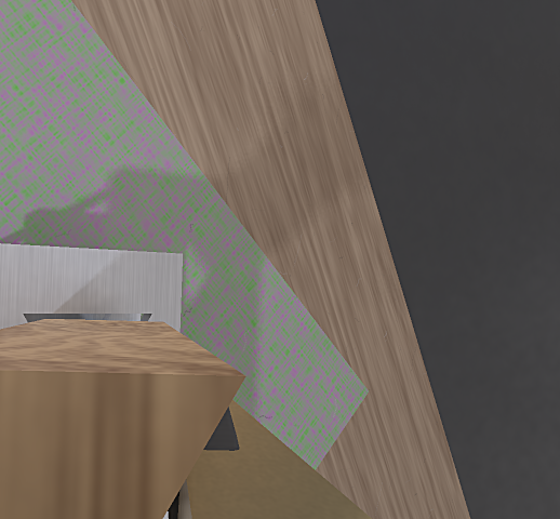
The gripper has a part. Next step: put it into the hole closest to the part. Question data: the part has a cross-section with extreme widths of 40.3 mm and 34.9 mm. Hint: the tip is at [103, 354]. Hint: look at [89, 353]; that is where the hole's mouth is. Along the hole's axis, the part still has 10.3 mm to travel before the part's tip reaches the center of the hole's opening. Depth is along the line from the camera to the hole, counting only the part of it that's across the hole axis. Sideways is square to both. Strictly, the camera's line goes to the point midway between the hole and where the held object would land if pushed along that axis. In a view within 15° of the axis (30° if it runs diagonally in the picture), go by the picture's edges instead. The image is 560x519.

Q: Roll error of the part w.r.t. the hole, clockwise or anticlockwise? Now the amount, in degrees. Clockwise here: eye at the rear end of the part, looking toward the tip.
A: 0°
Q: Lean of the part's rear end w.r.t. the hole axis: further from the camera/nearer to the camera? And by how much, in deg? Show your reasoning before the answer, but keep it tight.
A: Tip at [103, 354]
50 mm back along its center line: [94, 375]
If it were straight, that would be at [175, 384]
The difference has a component of 70.8 px nearer to the camera
At about 3.52 px/mm, that's 70.8 / 3.52 = 20.1 mm
Its rear end leans asin(20.1 / 50) = 24° that way, so its tip points further from the camera
Answer: 24° nearer
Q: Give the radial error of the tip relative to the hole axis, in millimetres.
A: 1.7
